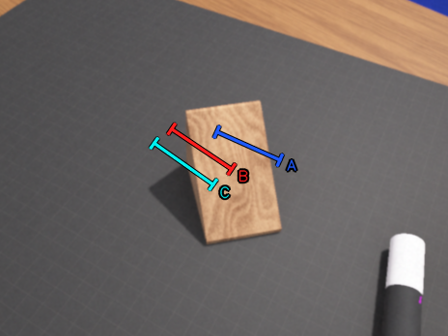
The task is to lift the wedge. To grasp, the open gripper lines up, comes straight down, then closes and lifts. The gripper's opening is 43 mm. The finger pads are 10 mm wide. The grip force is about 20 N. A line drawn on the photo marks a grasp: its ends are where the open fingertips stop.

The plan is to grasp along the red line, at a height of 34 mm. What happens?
It slips out of the fingers as they lift.
